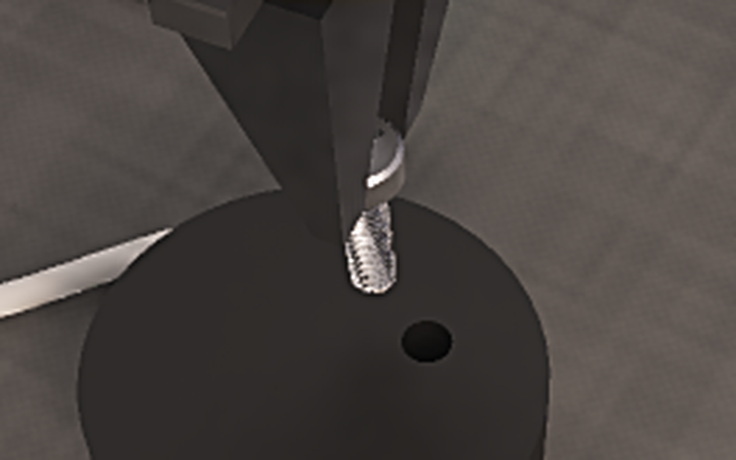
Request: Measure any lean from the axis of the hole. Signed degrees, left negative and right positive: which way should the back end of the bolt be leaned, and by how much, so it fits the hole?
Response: +3°
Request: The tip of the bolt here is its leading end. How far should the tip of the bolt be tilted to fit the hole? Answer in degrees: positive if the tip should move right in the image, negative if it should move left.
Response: -3°
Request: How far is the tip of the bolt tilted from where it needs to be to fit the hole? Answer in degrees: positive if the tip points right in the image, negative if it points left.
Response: +3°
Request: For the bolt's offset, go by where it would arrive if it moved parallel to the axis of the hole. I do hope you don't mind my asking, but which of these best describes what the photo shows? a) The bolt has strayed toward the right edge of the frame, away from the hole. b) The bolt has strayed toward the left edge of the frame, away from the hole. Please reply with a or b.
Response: b
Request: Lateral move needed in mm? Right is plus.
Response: 9 mm
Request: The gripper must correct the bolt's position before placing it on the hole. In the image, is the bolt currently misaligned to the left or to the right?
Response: To the left
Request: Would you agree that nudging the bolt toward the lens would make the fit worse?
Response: No
